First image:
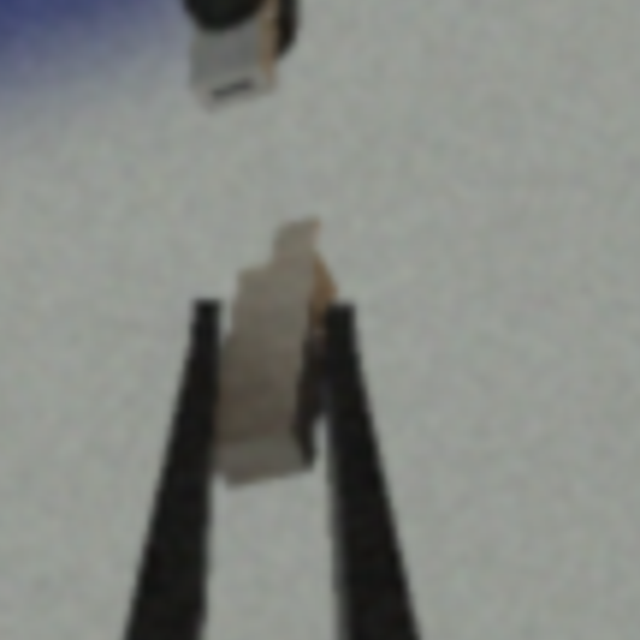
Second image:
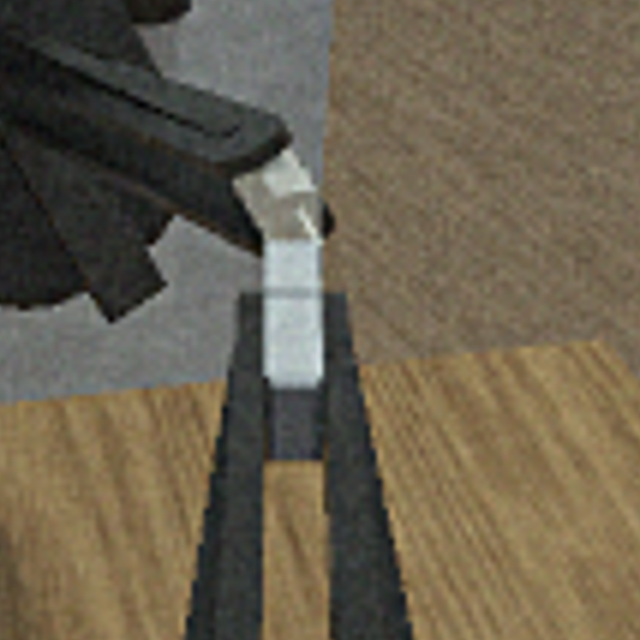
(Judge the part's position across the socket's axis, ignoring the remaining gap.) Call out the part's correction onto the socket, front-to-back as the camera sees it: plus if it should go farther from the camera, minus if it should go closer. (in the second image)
-6.2 mm
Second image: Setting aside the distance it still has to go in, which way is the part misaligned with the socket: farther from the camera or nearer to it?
Farther
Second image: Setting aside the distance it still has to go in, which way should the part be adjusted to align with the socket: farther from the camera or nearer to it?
Nearer
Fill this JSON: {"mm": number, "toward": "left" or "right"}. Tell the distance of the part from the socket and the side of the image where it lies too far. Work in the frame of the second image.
{"mm": 2.8, "toward": "right"}
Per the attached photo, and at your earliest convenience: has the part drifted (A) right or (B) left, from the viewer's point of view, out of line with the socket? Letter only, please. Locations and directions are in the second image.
A
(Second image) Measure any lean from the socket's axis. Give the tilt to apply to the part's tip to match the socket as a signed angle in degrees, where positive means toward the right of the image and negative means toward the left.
-14.3°
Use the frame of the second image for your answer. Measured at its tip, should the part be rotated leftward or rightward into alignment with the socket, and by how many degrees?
Leftward, 14.3°
